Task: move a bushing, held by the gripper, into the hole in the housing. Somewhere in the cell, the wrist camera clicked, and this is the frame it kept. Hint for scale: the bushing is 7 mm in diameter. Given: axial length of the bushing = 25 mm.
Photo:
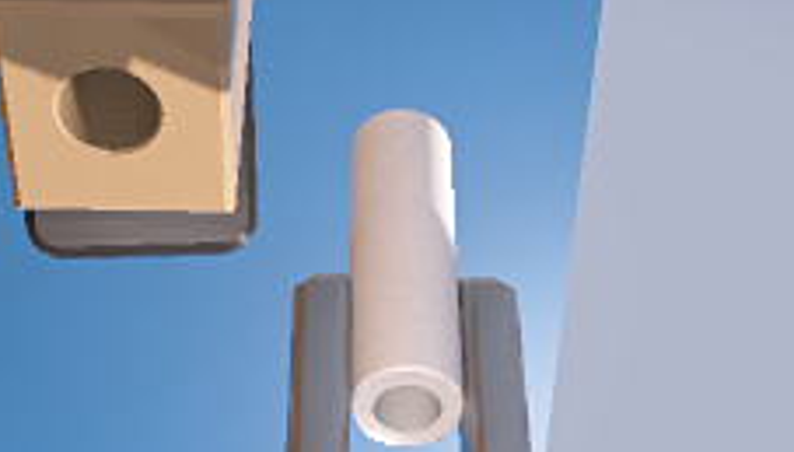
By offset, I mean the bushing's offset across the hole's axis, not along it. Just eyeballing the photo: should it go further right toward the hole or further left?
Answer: It should go further left.

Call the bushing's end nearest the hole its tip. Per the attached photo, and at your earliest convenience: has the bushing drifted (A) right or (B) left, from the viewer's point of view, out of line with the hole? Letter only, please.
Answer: A

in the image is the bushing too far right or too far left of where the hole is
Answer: too far right
